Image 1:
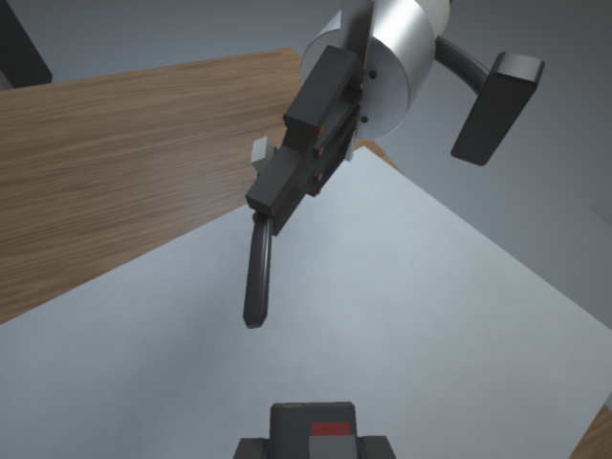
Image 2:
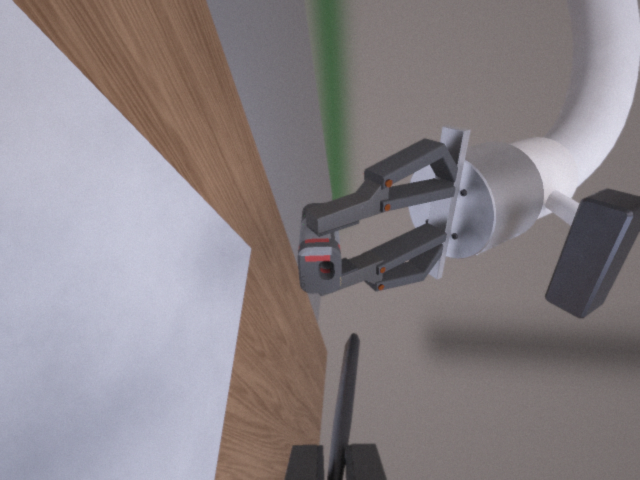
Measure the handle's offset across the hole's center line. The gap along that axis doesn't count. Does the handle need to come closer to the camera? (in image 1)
No.
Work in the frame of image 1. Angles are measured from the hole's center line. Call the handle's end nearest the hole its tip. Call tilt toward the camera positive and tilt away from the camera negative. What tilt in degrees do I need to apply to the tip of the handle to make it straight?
-10.9°
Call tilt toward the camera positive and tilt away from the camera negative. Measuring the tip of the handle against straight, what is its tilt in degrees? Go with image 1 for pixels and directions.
+10.9°
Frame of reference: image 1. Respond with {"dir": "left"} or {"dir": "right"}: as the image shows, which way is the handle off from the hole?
{"dir": "left"}
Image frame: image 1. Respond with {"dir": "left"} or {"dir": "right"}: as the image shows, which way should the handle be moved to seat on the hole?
{"dir": "right"}
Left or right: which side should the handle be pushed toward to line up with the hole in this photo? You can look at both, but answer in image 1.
right
